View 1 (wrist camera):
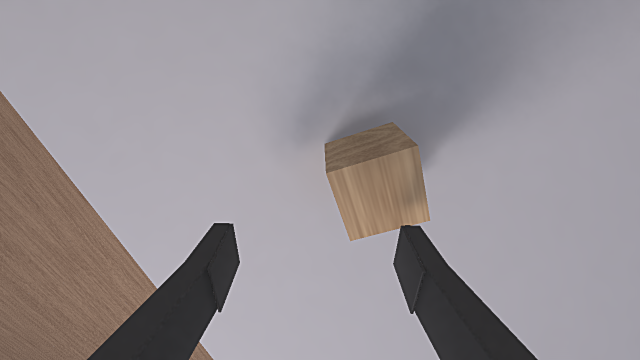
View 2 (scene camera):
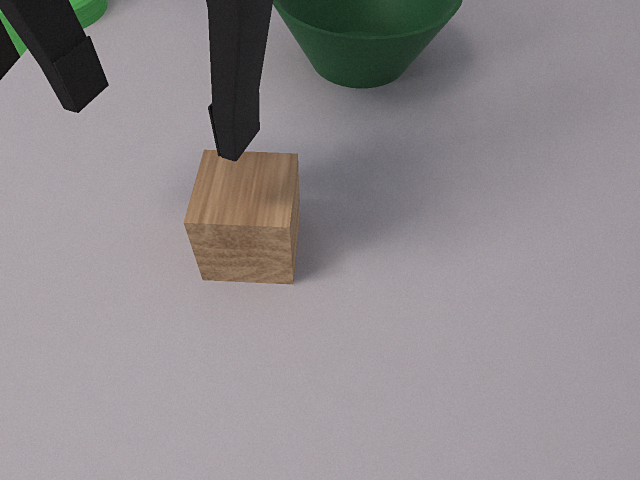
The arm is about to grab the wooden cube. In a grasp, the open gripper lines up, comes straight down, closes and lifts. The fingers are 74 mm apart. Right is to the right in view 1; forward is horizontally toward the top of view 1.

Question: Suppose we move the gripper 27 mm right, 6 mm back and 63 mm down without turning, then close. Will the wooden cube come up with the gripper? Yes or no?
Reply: No

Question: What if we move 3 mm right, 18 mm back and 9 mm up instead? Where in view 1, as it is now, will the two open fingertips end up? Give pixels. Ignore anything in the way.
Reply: (243, 286) and (401, 287)

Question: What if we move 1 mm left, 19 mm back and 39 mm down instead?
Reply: (258, 224) and (374, 225)

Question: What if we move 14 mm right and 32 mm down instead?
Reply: (276, 205) and (404, 207)
